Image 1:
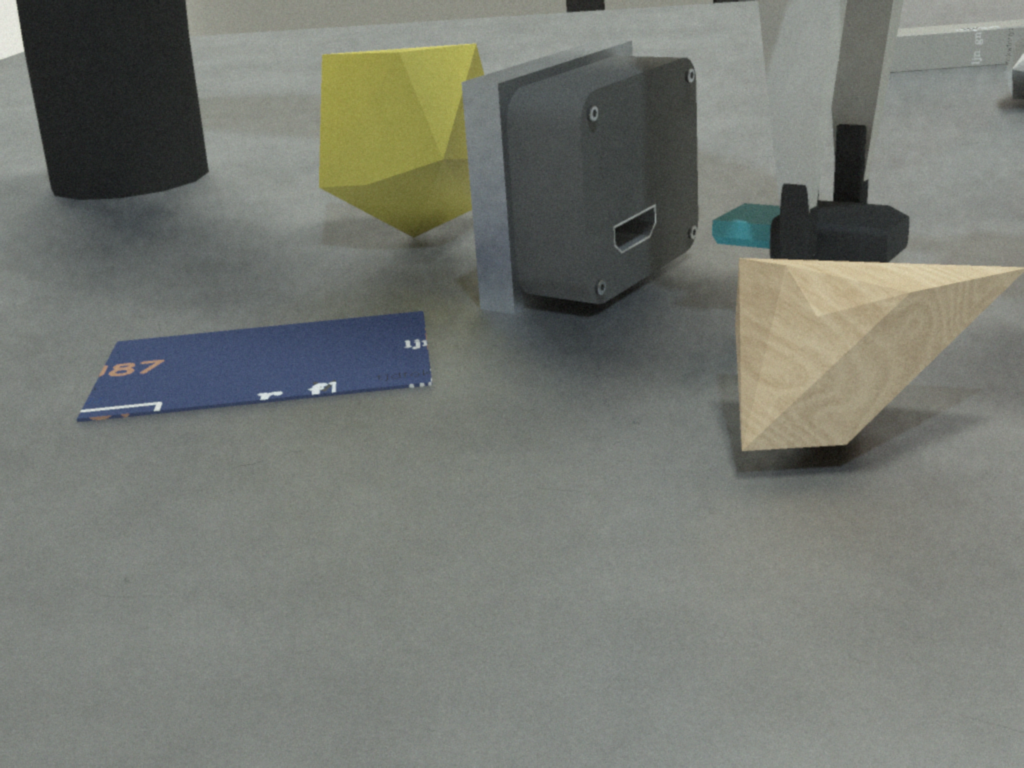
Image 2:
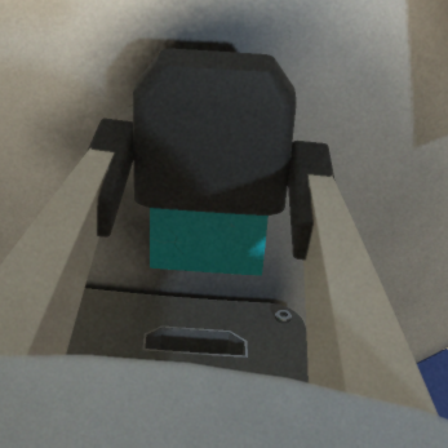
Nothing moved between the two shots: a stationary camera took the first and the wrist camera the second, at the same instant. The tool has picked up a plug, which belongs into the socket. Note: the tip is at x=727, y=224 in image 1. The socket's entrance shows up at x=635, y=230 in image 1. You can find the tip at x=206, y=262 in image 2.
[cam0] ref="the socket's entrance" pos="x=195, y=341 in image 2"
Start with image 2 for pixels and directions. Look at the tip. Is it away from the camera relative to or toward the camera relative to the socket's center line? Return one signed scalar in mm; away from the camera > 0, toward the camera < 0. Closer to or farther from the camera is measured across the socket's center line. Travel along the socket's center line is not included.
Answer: -4.4
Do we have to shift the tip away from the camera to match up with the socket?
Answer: Yes
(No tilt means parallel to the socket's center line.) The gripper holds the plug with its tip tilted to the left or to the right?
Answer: The tip is tilted to the right.
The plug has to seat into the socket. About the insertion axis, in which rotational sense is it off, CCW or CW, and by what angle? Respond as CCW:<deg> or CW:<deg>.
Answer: CW:3.5
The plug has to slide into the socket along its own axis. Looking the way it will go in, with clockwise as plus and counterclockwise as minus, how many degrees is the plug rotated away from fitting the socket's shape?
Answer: +3.5°
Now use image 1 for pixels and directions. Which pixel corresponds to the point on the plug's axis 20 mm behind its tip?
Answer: x=800, y=230
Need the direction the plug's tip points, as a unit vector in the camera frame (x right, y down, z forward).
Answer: [-0.86, -0.14, 0.49]
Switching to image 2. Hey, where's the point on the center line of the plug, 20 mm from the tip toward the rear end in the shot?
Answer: x=210, y=182
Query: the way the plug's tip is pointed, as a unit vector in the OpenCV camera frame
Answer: [-0.04, 0.92, 0.38]
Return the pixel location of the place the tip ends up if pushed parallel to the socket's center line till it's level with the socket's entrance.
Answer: x=195, y=354
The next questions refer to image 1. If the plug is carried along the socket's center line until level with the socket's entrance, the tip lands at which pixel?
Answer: x=634, y=215
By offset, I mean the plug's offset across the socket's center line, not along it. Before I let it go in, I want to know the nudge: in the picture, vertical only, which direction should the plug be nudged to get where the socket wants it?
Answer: Down
